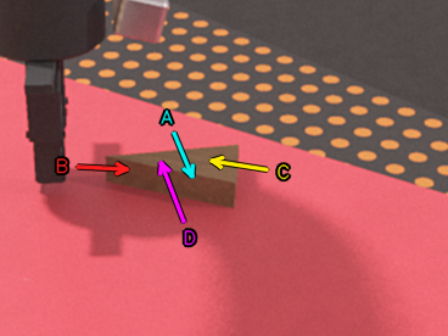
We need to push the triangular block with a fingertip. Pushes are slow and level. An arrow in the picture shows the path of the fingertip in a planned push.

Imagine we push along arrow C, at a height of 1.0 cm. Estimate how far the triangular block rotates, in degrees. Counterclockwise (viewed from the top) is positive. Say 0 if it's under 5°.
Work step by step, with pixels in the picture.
The push goes from [266, 169] to [212, 160].
In the picture, it goes mostly left.
The center of mass is at [193, 173].
The push's line passes above the center of mass.
Pushing left, above the center of mass, turns it counterclockwise.
Answer: 23
